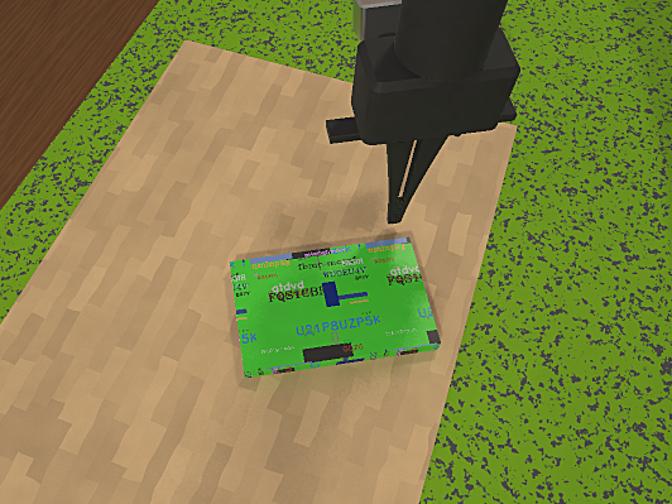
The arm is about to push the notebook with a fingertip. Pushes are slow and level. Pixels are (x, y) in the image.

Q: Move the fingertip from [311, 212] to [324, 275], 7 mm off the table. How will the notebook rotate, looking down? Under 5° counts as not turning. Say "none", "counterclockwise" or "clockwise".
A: none
